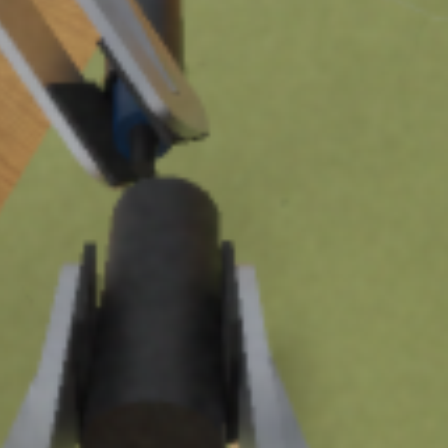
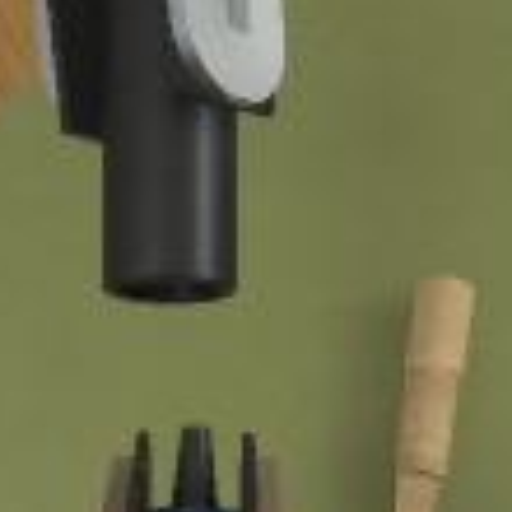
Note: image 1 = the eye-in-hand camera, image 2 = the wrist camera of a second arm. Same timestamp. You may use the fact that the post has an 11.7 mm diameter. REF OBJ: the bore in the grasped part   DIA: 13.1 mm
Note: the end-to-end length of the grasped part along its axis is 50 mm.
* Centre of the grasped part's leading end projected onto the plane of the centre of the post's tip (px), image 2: (166, 429)
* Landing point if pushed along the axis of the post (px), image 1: (165, 162)
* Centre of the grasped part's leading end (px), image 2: (169, 292)
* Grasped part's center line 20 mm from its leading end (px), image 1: (161, 298)
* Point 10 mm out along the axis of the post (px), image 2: (197, 346)
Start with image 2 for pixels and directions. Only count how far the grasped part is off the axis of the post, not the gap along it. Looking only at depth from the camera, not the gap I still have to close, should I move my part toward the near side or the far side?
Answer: Toward the near side.
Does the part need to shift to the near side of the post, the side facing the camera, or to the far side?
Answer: near
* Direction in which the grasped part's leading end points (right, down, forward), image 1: [0.01, -0.59, 0.81]
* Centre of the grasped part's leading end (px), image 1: (166, 221)
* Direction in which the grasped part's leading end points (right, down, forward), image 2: [0.00, 1.00, -0.05]
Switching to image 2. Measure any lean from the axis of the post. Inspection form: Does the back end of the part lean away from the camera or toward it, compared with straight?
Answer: The back end leans 3.9° toward the camera.
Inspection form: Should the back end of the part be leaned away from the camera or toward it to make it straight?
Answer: The back end should be leaned 3.9° away from the camera.
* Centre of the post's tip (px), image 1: (143, 168)
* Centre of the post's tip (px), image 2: (195, 428)
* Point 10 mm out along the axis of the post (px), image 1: (142, 201)
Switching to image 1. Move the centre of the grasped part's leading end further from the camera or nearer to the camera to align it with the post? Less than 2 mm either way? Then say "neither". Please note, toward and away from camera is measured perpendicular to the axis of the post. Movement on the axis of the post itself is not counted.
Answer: neither
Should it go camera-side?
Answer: No.
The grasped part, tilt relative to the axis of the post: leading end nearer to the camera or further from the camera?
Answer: Further
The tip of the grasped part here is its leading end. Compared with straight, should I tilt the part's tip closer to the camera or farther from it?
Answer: Closer to the camera.
